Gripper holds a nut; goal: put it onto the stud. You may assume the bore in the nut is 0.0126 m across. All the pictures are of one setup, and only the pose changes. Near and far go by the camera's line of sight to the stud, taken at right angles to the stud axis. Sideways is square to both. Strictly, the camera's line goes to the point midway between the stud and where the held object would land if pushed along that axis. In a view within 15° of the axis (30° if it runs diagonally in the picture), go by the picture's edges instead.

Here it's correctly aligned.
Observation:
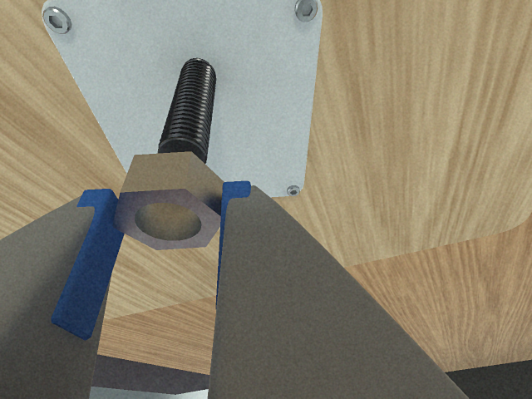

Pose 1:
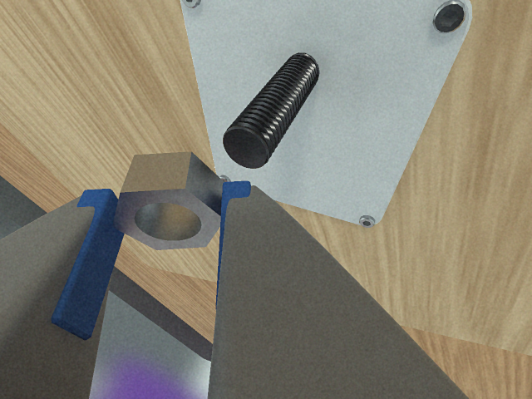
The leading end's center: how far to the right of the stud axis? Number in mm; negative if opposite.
-6.6
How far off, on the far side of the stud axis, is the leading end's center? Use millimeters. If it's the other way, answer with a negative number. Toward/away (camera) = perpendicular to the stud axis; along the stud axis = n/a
9.7
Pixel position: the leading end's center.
[176, 186]
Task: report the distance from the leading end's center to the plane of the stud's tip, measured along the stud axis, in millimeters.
12.6

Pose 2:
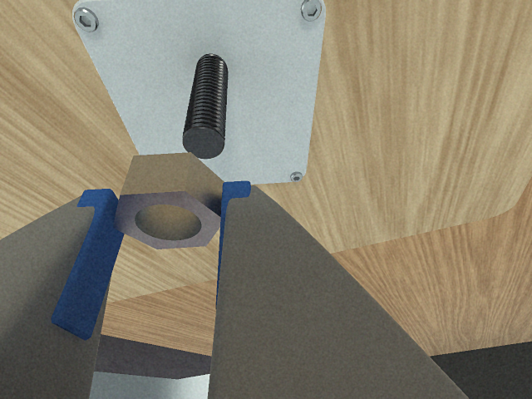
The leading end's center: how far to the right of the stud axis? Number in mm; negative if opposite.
-4.9
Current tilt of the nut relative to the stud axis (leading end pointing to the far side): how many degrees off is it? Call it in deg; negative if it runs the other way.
0
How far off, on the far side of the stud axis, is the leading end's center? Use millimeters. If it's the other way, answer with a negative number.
-3.9
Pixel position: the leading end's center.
[176, 185]
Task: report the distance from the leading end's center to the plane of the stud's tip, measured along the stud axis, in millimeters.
19.8

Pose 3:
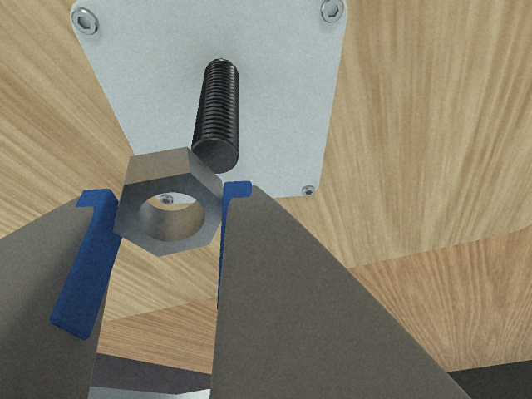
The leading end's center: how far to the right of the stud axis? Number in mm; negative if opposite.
-8.5
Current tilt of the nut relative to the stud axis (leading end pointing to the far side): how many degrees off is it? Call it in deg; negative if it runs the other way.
13
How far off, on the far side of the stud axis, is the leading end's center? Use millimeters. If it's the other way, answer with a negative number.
2.9
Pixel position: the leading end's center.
[171, 188]
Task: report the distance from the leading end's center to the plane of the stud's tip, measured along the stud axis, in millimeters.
9.5

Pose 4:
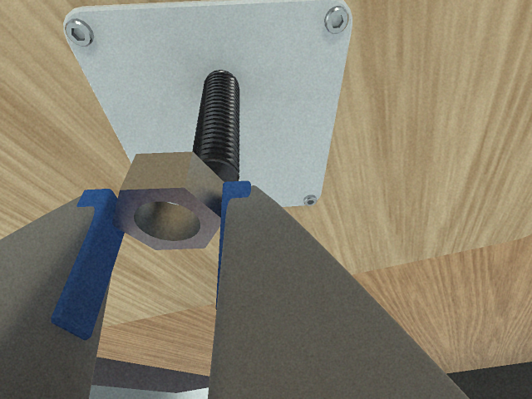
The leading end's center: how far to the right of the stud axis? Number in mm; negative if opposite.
-7.8
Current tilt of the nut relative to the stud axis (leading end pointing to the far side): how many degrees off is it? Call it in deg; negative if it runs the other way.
1
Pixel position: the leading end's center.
[177, 186]
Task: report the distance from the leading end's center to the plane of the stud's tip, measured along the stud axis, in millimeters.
3.3

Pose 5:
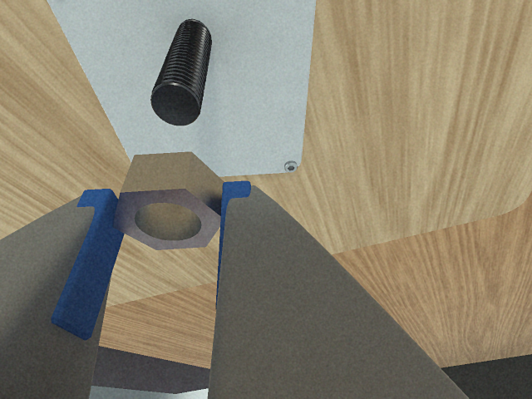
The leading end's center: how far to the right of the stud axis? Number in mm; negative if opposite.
4.2
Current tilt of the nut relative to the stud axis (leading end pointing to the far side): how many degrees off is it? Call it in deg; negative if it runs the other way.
0
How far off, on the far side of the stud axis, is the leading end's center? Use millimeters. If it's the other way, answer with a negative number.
7.6
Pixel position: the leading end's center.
[176, 186]
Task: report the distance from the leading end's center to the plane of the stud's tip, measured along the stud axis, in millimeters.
18.4

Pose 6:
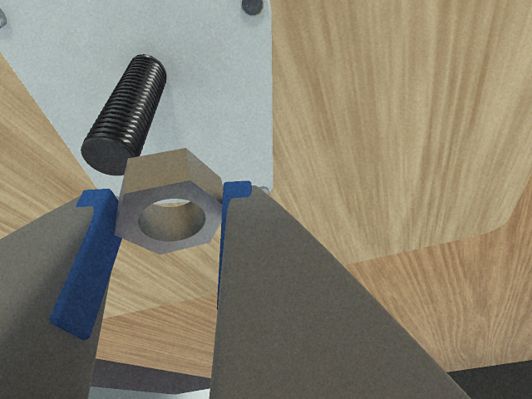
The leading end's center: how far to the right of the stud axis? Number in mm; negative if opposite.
14.0
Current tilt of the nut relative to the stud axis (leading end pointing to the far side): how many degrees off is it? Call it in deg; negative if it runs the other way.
8
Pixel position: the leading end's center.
[171, 187]
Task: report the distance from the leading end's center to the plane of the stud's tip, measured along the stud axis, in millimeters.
7.5

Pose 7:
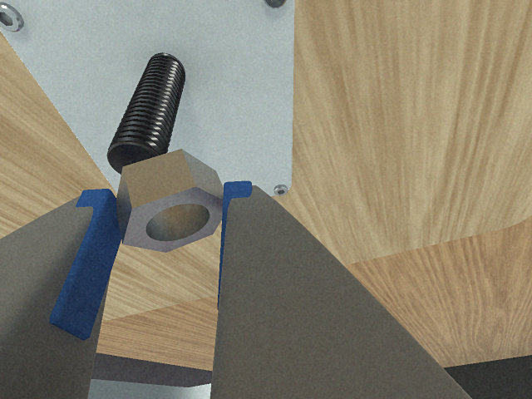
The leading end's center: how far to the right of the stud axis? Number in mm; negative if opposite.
7.5
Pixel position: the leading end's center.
[167, 186]
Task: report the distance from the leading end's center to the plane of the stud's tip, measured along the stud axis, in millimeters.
4.9
